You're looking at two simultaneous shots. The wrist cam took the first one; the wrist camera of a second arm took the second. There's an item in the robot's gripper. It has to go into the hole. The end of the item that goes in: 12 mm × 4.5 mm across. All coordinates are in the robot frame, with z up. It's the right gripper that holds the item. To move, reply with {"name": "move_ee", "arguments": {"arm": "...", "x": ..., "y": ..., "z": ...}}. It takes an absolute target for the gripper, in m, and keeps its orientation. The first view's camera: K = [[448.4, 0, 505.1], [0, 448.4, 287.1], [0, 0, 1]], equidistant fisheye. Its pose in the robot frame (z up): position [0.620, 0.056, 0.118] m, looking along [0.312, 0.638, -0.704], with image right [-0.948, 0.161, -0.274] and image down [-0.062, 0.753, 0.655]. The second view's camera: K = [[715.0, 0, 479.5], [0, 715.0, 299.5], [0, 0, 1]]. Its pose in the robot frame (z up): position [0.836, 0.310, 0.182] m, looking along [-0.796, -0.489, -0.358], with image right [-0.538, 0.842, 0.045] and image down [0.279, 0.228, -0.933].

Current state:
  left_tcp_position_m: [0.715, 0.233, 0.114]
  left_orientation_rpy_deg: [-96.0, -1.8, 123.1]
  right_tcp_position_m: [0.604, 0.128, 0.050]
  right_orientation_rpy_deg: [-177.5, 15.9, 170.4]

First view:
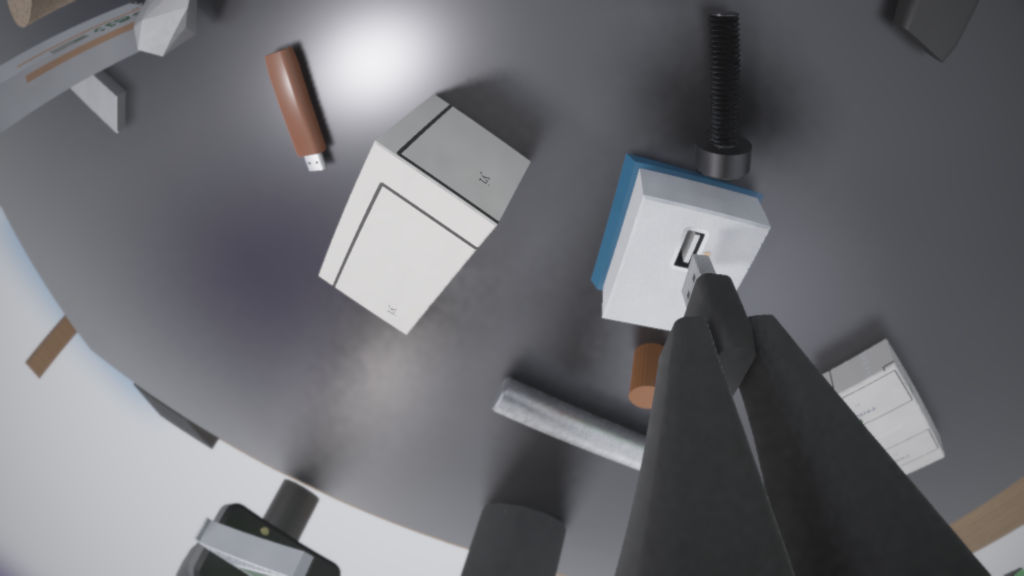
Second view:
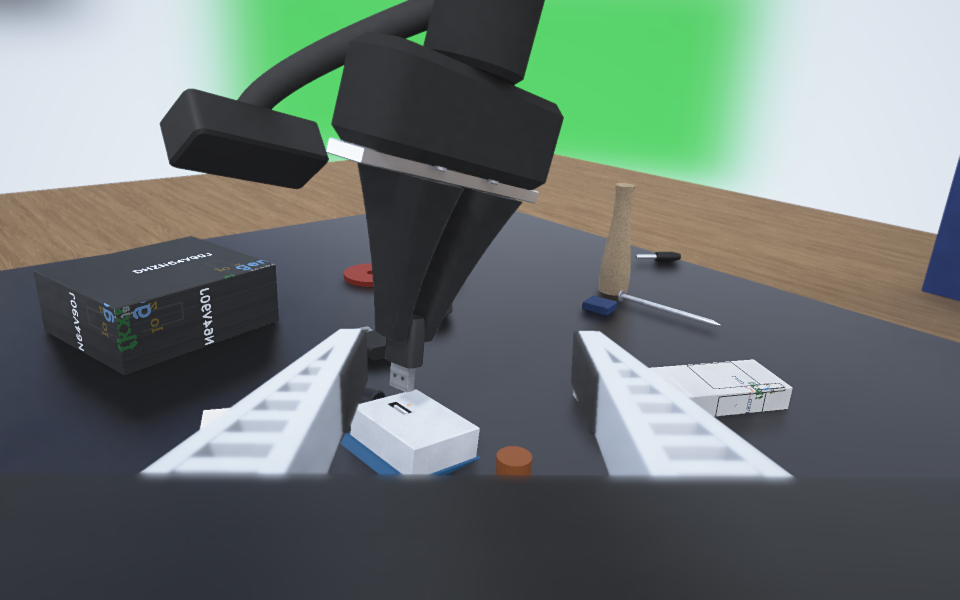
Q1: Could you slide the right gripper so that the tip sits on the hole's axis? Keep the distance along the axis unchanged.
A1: {"name": "move_ee", "arguments": {"arm": "right", "x": 0.604, "y": 0.128, "z": 0.050}}
